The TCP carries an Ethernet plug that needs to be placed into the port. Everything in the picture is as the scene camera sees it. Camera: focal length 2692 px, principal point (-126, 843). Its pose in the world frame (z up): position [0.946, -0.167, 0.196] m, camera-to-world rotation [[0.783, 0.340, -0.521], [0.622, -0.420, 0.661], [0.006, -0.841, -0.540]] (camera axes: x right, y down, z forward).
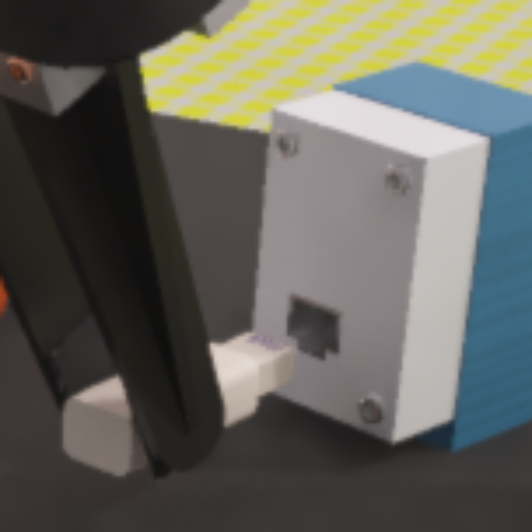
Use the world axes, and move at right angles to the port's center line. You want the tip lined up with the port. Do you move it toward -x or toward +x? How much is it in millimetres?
+x, 0.2 mm
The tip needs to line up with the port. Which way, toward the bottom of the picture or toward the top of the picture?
up
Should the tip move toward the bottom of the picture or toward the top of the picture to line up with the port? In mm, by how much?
up, 3.1 mm
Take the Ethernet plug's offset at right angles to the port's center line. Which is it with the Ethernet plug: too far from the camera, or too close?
Too far from the camera, 2.2 mm.
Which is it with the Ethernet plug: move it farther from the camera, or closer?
Move it closer to the camera, 2.2 mm.
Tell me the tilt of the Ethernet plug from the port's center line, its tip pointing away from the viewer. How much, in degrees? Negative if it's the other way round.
6
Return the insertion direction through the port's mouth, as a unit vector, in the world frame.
[0.20, 0.98, 0.00]
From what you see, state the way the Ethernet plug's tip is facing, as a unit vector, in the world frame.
[0.08, 1.00, 0.00]
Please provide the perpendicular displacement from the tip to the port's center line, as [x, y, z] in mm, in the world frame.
[0.2, 0.0, 3.8]
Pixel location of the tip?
(270, 356)
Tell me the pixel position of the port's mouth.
(314, 323)
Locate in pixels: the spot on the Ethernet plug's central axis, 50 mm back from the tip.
(112, 429)
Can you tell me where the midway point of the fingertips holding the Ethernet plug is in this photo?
(150, 434)
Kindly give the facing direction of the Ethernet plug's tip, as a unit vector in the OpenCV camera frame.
[0.69, -0.39, 0.62]
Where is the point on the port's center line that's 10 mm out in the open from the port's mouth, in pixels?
(280, 335)
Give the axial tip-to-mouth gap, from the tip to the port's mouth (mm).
12.0 mm
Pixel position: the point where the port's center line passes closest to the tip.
(273, 338)
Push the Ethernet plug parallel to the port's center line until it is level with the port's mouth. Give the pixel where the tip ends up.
(311, 341)
